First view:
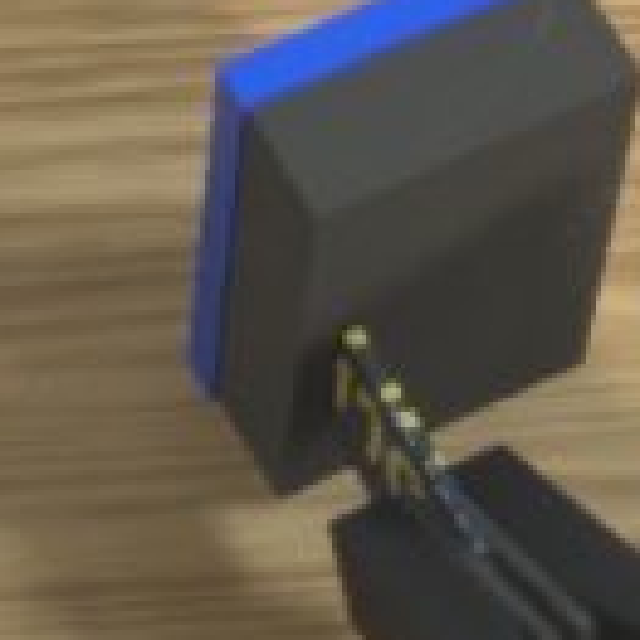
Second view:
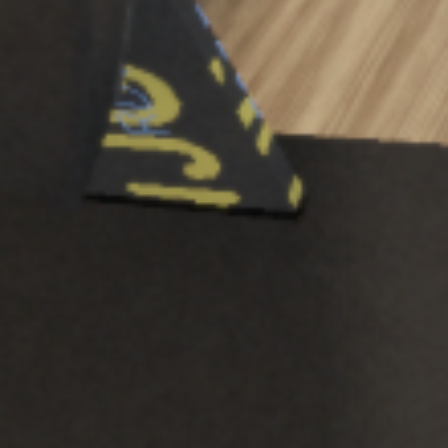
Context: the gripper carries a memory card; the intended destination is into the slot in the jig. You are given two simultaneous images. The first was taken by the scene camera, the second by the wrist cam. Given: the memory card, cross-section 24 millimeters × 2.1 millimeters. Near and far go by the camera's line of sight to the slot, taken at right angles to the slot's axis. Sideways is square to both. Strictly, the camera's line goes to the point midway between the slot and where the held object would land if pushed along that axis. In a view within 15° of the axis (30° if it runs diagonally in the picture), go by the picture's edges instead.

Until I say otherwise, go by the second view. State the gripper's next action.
It's lined up and straight, so guide it straight in.
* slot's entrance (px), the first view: (342, 374)
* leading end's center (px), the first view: (342, 376)
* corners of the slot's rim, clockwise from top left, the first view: (340, 328), (359, 319), (345, 419), (326, 428)
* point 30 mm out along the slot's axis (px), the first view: (470, 583)
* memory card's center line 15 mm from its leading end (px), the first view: (405, 479)
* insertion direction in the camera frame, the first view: [-0.44, -0.70, 0.56]
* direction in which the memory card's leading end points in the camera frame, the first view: [-0.44, -0.70, 0.56]
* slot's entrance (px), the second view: (175, 193)
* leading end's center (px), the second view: (176, 191)
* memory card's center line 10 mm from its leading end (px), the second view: (129, 127)
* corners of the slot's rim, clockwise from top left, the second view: (62, 170), (307, 191), (298, 218), (53, 195)
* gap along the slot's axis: 0.2 mm
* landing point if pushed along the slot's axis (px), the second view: (176, 192)
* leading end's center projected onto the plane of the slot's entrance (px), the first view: (341, 374)

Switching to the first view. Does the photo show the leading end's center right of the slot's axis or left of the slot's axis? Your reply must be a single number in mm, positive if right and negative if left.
-0.1

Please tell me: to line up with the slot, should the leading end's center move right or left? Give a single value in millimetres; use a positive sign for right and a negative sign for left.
0.1
